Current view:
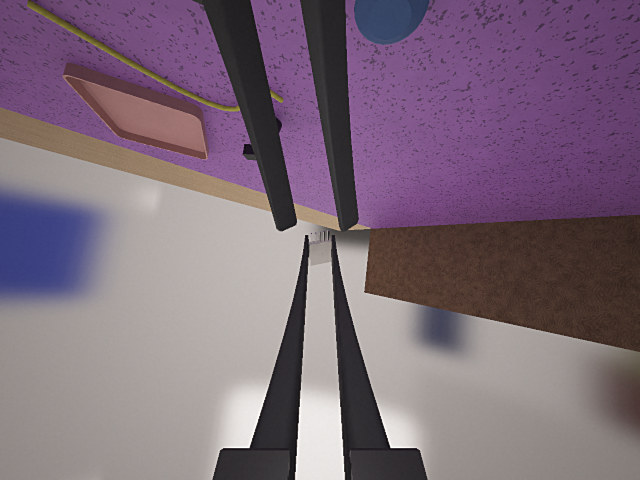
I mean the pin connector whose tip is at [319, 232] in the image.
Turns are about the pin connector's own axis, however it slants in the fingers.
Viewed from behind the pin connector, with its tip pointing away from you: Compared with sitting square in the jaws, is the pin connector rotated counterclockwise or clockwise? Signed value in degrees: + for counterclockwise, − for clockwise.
-14

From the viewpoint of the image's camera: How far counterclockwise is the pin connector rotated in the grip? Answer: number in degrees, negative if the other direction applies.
14
